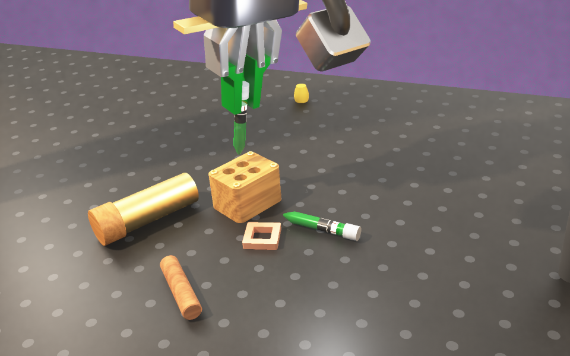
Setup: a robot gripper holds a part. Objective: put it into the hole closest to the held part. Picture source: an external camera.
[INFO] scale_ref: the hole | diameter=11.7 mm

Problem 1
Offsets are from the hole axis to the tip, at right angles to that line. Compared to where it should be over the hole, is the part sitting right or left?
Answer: left

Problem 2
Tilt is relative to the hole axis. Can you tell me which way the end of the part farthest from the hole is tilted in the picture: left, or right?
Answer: Right

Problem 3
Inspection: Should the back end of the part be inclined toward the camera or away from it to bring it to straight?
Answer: The back end should be inclined 4° away from the camera.

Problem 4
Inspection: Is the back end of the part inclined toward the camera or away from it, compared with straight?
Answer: The back end is inclined 4° toward the camera.

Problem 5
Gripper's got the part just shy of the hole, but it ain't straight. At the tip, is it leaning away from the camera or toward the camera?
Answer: Away
